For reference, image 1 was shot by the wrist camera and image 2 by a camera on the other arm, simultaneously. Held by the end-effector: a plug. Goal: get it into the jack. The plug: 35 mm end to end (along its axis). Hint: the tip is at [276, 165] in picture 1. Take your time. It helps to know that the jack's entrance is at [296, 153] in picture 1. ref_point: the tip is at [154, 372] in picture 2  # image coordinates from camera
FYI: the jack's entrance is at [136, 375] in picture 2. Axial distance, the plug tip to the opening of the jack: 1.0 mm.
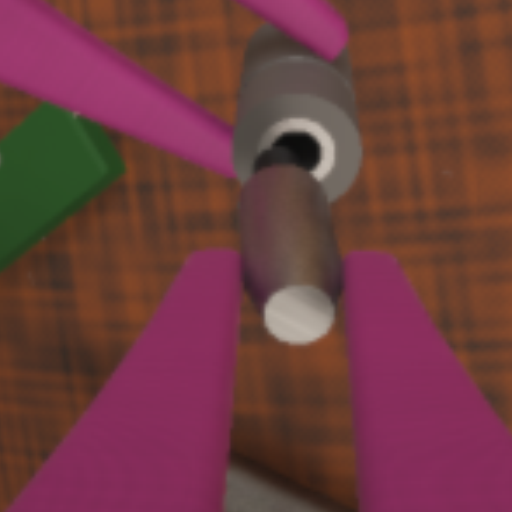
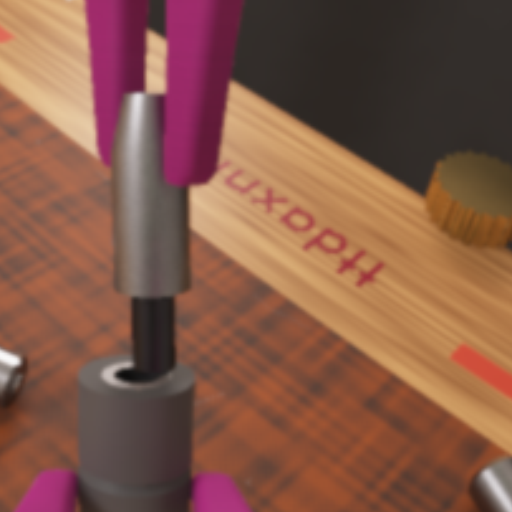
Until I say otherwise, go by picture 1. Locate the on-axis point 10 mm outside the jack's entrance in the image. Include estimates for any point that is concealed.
[296, 188]

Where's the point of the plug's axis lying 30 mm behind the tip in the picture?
[295, 288]

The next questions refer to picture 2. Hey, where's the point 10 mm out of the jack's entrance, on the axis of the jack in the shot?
[138, 301]

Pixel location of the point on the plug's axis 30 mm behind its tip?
[149, 135]

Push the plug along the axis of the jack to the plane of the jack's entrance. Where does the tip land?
[154, 379]

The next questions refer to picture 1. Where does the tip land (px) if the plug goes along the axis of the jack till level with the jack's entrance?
[276, 162]

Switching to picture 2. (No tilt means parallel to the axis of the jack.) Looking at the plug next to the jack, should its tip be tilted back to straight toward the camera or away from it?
Its tip should be tilted back away from the camera.

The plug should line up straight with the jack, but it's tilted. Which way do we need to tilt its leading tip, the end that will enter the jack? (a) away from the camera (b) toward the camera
a

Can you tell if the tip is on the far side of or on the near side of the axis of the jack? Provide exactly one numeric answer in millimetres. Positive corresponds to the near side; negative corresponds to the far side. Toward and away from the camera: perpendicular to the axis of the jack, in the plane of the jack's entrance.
1
